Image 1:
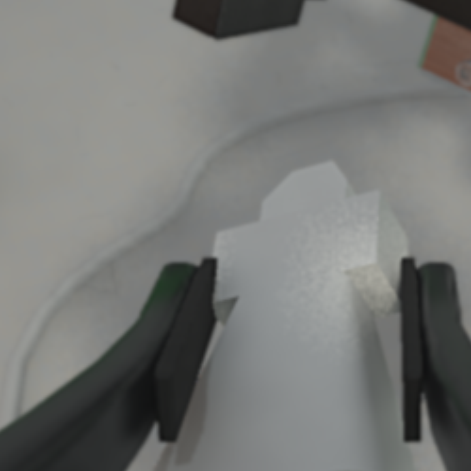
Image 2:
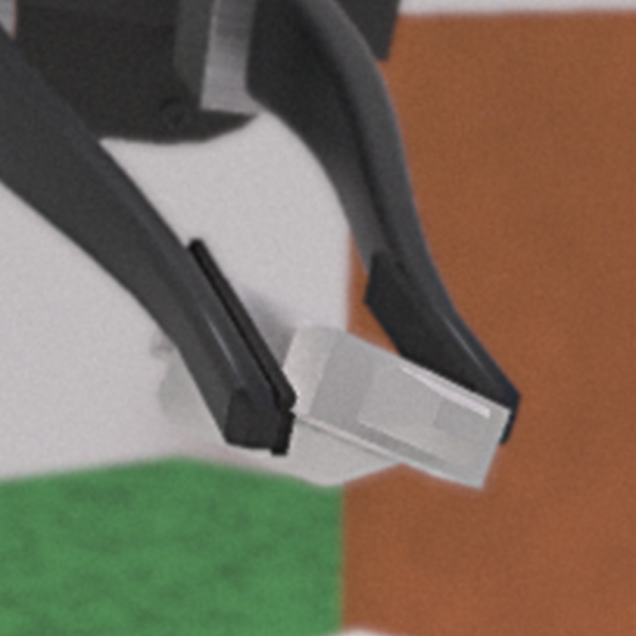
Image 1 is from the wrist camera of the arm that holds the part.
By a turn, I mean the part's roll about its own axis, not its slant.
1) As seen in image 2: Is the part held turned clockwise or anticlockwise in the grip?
clockwise
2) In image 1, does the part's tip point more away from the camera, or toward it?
away
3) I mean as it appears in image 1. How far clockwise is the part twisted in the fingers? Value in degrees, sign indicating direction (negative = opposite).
-22
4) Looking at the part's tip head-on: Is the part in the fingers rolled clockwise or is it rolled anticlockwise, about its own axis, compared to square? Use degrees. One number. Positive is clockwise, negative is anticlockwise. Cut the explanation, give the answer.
22
